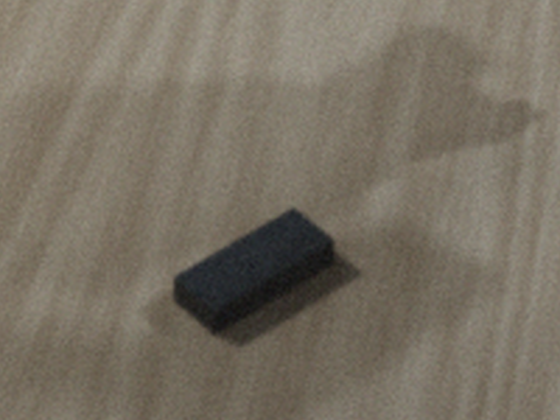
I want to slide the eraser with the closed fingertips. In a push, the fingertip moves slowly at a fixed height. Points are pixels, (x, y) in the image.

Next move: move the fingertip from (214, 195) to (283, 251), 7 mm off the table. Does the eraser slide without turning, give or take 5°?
No.
